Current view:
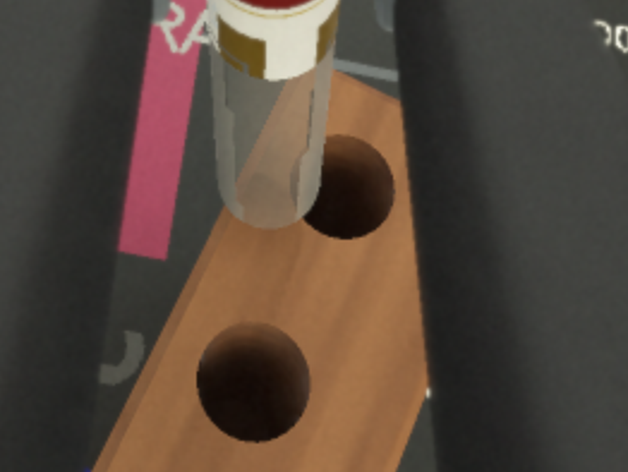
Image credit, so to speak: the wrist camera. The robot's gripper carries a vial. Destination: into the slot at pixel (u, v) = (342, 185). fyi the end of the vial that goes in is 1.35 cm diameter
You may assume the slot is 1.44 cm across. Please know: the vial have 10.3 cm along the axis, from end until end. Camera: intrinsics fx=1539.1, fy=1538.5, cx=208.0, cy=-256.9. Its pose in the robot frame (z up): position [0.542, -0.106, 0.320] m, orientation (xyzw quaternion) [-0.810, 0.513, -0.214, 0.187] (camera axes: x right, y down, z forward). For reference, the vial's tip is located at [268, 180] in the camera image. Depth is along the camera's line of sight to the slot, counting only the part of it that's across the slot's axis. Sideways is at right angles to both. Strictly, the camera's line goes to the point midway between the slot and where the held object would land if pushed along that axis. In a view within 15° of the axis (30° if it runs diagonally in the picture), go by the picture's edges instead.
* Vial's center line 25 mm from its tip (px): [270, 110]
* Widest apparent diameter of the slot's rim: 109 px
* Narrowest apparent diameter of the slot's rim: 100 px
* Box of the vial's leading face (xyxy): [223, 136, 314, 225]
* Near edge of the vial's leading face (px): [252, 222]
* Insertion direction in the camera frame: [-0.07, 0.56, 0.82]
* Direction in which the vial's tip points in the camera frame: [0.02, 0.57, 0.82]
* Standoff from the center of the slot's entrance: 3.5 mm
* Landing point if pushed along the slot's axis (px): [265, 188]

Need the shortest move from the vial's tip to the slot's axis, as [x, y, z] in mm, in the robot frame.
[4.6, -9.3, 0.9]

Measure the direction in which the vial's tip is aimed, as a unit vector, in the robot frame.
[0.03, -0.18, -0.98]

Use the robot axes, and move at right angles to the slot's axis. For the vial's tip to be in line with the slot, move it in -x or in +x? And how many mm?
4.6 mm +x

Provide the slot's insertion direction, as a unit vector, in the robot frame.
[-0.01, -0.10, -1.00]

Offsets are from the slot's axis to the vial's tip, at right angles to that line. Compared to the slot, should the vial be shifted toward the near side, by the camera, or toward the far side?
Toward the far side, 4.4 mm.

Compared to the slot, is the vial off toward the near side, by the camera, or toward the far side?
Toward the near side, 4.4 mm.
